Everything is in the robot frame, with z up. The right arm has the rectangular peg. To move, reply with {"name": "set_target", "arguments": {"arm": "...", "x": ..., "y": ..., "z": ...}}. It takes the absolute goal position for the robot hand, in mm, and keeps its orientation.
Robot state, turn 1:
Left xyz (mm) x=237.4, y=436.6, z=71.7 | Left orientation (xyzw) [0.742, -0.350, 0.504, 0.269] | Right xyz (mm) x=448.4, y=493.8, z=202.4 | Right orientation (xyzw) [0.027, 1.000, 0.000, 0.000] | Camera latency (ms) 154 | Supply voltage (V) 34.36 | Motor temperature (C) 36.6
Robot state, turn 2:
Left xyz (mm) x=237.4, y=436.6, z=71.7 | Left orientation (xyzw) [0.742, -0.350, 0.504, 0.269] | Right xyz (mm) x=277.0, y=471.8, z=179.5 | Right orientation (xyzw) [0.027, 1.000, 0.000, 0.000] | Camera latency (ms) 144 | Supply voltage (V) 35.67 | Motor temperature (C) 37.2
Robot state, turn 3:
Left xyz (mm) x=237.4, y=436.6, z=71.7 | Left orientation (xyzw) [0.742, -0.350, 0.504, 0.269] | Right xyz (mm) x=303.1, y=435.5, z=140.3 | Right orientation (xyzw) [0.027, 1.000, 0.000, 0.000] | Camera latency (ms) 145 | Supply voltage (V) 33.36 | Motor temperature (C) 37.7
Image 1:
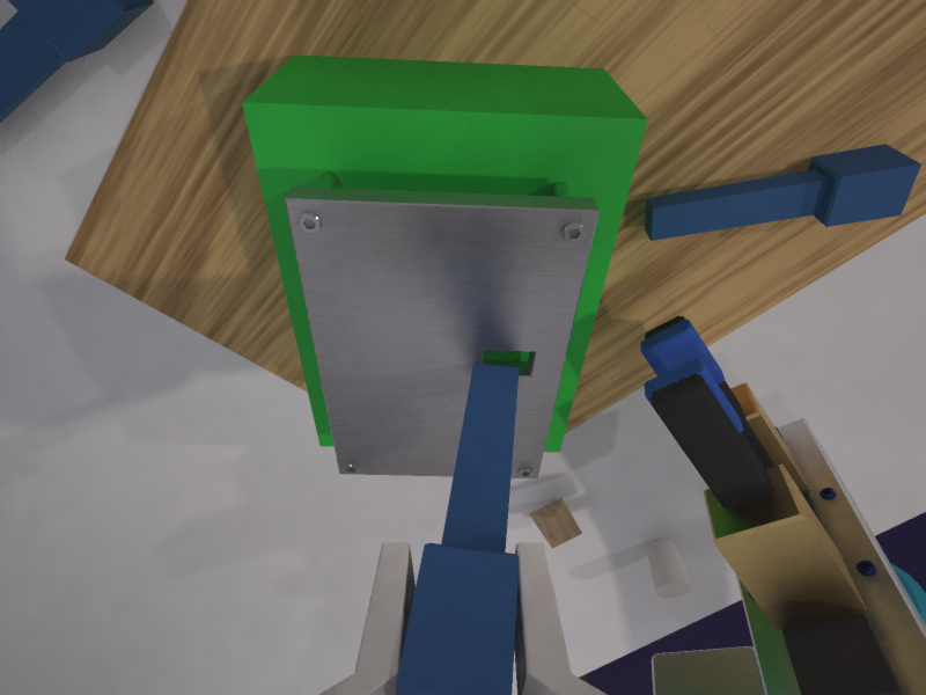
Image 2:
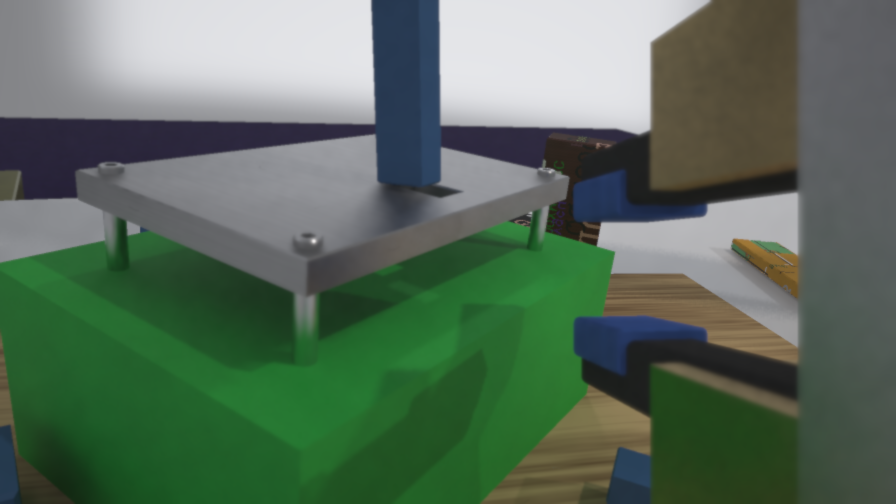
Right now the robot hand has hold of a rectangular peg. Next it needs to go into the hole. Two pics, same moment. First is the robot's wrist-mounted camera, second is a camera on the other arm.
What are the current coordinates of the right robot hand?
x=303.1, y=435.5, z=140.3
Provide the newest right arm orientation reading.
[0.027, 1.000, 0.000, 0.000]
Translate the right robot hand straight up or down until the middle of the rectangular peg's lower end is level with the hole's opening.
{"name": "set_target", "arguments": {"arm": "right", "x": 303.1, "y": 435.5, "z": 139.2}}
